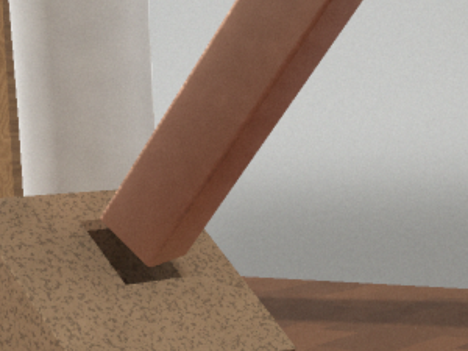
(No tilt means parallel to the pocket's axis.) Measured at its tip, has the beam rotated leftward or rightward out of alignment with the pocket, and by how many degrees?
Leftward, 4°

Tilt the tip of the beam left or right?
Right

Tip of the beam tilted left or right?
Left

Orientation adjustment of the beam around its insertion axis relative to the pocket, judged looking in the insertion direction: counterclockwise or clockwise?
clockwise

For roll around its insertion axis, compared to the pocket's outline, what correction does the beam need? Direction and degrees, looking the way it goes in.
Clockwise 15°

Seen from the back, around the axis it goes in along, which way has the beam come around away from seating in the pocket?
Counterclockwise

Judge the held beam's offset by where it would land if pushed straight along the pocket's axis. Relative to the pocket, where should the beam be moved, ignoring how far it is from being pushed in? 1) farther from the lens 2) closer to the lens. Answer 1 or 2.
1

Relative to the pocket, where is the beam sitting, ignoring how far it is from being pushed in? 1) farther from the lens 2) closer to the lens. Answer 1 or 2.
2

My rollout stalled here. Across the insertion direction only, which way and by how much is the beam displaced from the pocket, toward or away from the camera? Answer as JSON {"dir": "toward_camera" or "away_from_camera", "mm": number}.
{"dir": "toward_camera", "mm": 5.0}

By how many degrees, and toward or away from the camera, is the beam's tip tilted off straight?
5 degrees, toward the camera.
